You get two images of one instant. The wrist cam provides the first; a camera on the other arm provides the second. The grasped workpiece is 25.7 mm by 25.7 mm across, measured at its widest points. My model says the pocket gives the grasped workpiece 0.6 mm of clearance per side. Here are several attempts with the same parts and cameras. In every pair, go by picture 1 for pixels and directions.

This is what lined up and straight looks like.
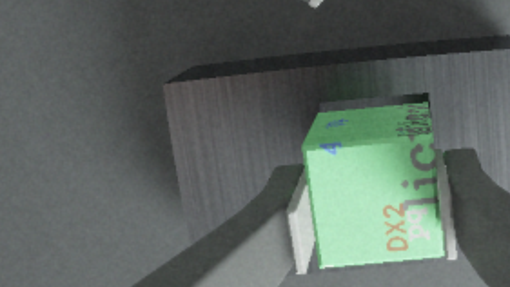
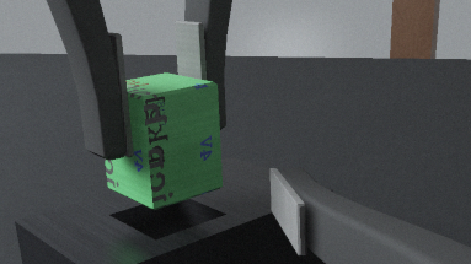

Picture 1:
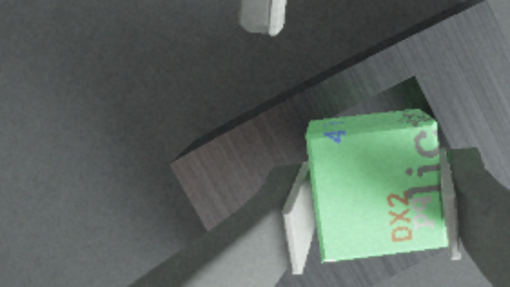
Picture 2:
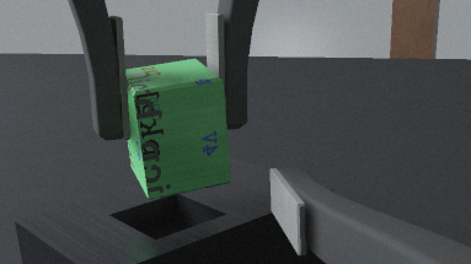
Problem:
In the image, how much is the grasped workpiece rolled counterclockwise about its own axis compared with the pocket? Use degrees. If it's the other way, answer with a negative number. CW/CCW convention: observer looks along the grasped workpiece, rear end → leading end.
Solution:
-21
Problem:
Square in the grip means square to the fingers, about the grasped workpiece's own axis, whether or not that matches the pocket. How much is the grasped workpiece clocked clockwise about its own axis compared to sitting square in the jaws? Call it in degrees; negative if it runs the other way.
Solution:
0
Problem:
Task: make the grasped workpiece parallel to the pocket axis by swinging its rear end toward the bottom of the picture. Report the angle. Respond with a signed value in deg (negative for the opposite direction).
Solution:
+5
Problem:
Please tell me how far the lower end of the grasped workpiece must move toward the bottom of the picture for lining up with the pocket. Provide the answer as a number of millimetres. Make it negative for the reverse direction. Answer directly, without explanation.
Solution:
-2.6

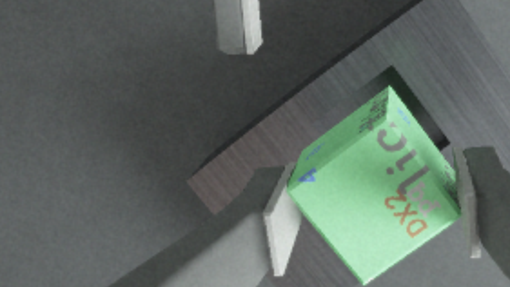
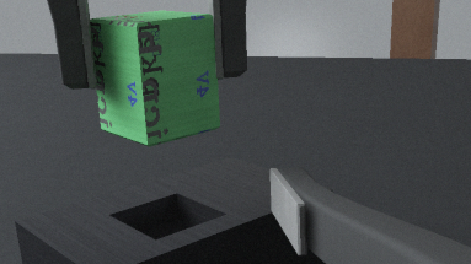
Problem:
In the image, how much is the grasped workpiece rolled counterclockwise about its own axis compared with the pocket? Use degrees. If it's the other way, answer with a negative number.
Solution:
0
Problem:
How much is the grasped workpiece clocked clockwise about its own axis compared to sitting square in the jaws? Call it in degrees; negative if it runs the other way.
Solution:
-31
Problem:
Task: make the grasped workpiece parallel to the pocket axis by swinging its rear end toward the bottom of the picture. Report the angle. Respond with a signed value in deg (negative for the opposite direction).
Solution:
0
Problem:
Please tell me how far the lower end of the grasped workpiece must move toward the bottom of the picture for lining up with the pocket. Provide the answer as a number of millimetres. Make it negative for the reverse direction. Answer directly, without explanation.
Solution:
0.0

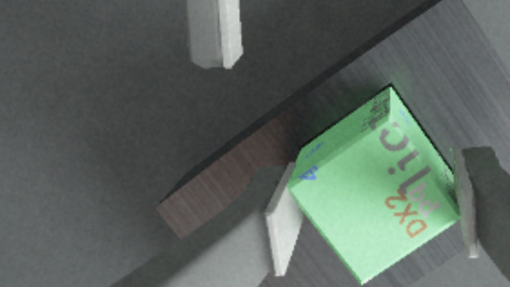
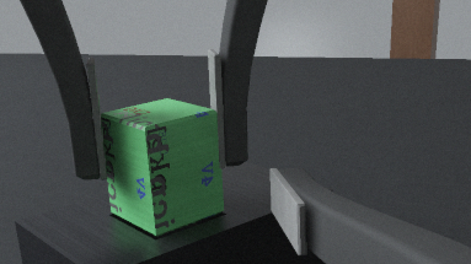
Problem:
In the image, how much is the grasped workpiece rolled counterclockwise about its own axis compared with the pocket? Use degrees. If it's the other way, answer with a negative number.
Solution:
0
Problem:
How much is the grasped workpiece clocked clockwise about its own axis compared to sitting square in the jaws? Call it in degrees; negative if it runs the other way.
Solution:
-30
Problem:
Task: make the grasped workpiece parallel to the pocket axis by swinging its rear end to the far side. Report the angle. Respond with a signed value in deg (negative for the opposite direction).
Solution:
0
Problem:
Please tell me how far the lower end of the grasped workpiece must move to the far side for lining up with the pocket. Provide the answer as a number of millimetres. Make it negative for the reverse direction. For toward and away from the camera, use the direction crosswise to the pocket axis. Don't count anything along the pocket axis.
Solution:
0.0
